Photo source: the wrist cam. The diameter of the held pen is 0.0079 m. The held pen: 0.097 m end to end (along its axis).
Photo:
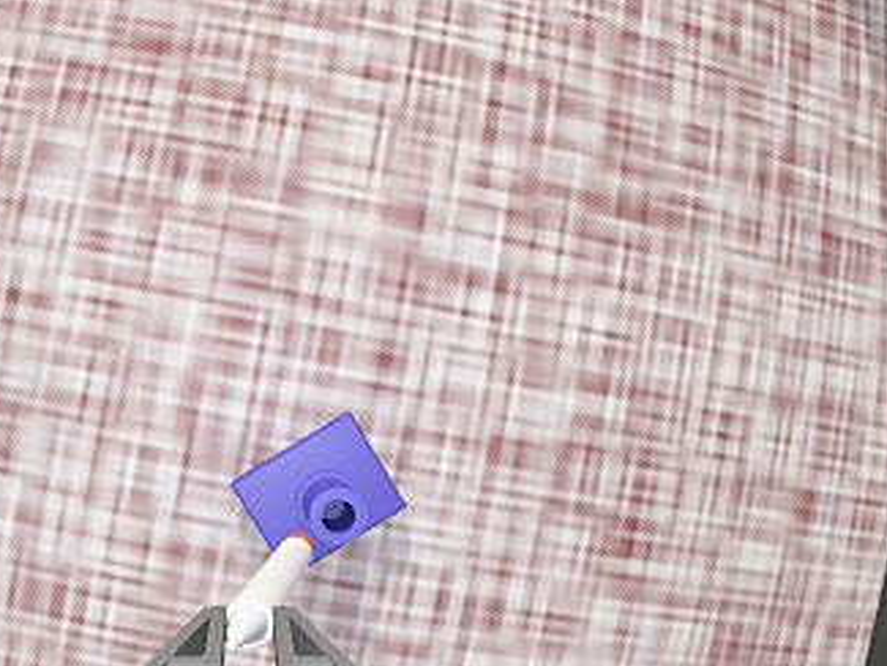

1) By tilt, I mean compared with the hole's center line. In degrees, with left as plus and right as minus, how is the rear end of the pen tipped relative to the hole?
+9°

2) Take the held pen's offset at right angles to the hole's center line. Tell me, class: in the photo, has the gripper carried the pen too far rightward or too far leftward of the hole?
It has carried it too far leftward.

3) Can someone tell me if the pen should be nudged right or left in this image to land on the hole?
It should be nudged right.

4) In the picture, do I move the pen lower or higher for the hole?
Move it higher in the picture.

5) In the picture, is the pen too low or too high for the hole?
It's too low in the picture.

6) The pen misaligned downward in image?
Yes
